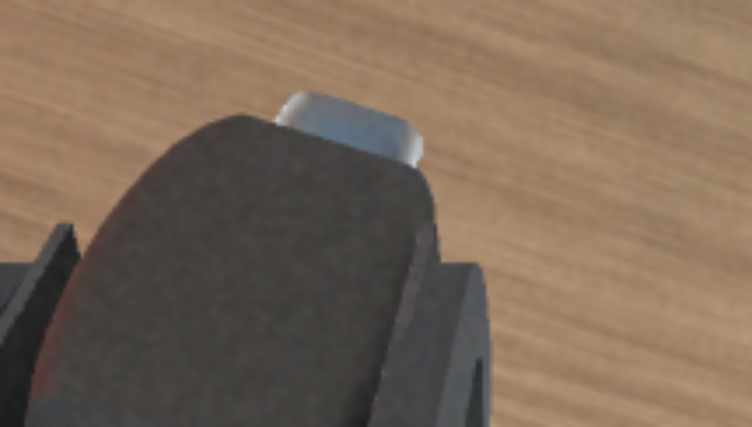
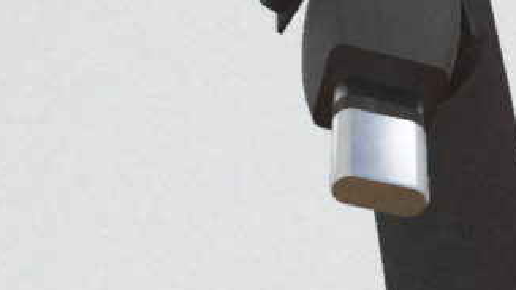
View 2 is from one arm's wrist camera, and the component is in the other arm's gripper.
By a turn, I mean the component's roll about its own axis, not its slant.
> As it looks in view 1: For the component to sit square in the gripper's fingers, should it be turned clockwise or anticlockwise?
anticlockwise
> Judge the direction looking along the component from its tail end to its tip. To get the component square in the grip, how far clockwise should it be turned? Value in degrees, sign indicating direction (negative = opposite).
-19
